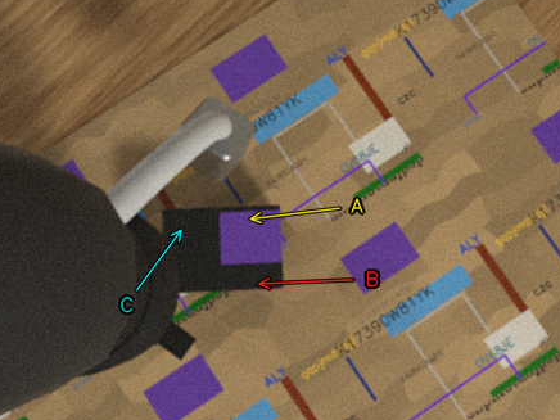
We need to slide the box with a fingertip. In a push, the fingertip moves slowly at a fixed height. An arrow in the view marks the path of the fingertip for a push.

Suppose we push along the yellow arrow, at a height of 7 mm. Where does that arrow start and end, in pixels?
From (339, 208) to (250, 218)

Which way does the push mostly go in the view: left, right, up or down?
left

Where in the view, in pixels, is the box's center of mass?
(224, 250)

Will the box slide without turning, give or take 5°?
No
